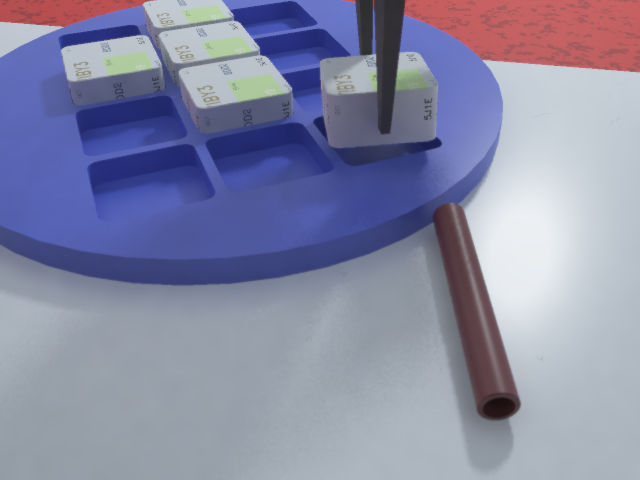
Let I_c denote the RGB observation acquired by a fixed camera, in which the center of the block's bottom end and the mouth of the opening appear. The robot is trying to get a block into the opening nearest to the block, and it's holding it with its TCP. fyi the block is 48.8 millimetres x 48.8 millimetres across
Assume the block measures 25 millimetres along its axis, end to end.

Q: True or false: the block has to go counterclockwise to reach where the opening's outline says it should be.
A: True.
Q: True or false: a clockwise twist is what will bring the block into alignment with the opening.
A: False
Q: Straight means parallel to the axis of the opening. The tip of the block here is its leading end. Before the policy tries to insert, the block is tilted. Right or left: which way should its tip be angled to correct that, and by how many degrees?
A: Left, 3 degrees
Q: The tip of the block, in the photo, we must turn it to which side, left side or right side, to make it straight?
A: left
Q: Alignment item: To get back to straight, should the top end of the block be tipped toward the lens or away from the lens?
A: The top end should be tipped 5° toward the lens.
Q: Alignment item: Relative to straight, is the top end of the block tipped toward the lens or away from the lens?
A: The top end is tipped 5° away from the lens.
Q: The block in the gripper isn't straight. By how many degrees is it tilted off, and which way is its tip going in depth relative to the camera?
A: 5°, tip toward the camera
